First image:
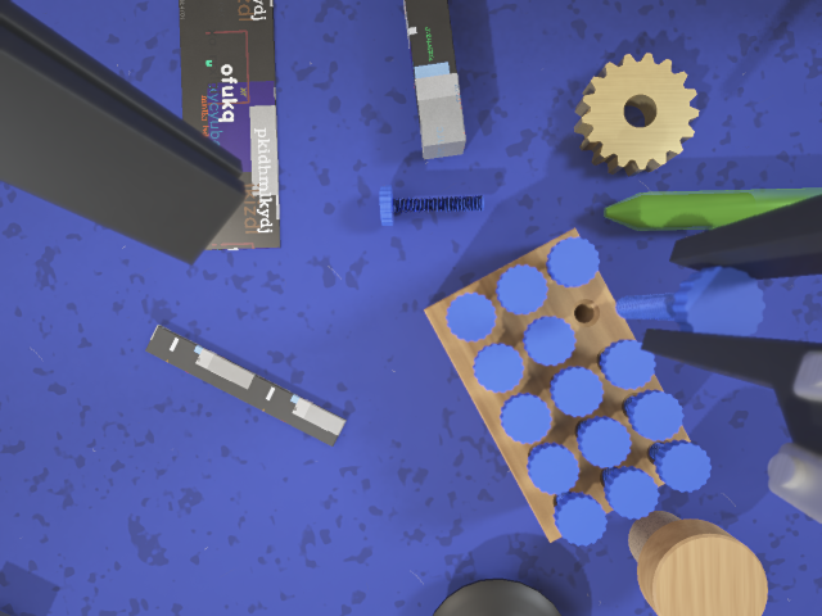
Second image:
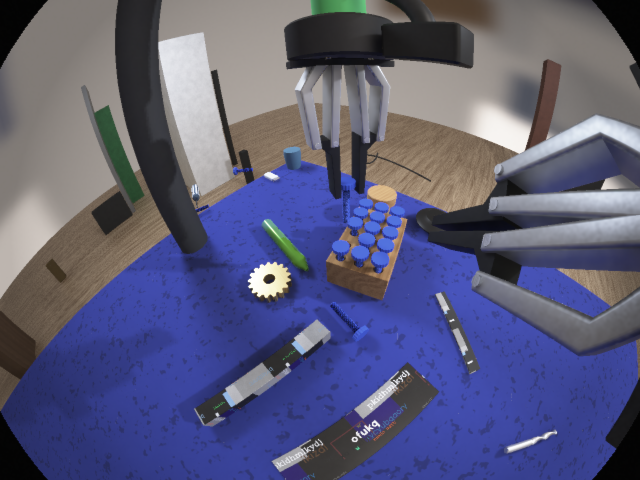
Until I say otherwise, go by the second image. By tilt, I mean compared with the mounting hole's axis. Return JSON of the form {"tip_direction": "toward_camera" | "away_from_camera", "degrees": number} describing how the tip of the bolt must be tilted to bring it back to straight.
{"tip_direction": "away_from_camera", "degrees": 2}

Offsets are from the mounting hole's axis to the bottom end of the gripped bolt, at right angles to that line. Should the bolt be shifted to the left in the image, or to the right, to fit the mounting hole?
It should be shifted to the right.

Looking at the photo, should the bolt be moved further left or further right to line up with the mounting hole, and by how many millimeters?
Further right, 2.6 mm

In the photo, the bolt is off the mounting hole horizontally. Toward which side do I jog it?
The right side
